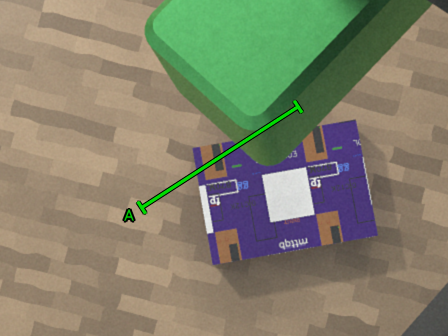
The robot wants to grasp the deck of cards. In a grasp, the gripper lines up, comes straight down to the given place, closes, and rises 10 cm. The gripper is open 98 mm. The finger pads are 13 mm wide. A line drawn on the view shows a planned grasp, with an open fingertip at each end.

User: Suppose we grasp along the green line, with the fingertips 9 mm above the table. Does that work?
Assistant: No.
